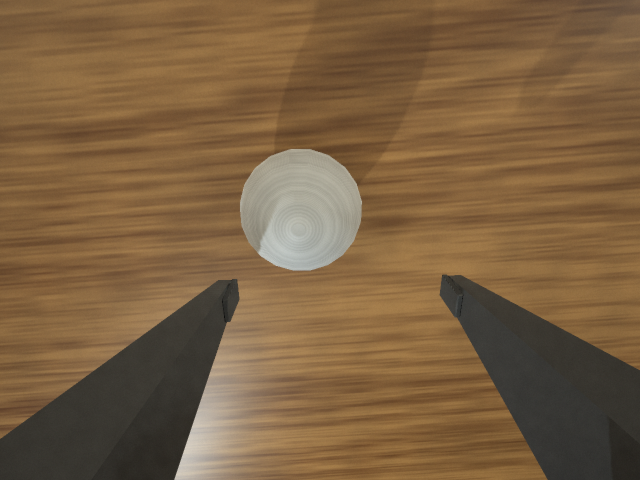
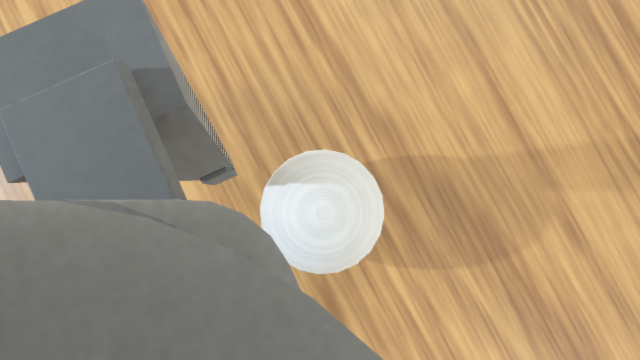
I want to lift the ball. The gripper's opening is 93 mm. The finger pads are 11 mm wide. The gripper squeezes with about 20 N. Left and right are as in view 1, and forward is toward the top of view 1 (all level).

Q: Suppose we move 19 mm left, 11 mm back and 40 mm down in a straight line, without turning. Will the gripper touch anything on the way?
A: No
